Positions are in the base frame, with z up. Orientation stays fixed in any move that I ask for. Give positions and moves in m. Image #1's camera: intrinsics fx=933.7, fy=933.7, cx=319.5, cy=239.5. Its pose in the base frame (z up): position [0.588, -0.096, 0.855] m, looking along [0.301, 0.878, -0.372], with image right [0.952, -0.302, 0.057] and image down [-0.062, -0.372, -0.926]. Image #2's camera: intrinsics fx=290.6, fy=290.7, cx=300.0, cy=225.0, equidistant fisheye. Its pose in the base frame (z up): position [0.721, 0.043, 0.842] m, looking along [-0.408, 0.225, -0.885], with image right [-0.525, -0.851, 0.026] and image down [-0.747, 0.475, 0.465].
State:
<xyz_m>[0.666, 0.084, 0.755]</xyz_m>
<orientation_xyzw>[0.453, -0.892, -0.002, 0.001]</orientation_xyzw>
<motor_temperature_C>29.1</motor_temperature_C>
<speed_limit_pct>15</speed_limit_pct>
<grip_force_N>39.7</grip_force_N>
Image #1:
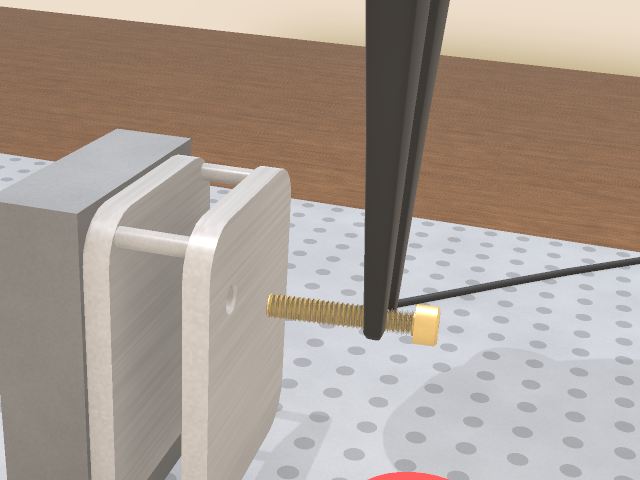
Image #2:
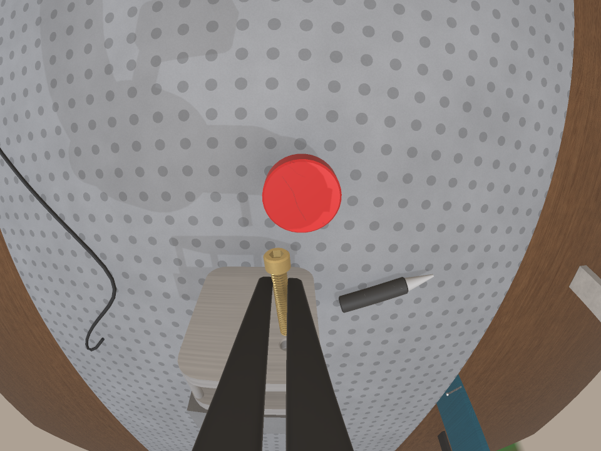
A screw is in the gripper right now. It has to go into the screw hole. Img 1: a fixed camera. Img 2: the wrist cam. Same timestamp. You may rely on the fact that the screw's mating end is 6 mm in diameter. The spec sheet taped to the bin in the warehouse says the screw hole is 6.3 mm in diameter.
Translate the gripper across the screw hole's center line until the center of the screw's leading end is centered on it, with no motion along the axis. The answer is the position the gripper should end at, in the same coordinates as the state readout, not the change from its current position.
[0.666, 0.084, 0.755]
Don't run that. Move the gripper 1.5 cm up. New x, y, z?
[0.666, 0.084, 0.770]
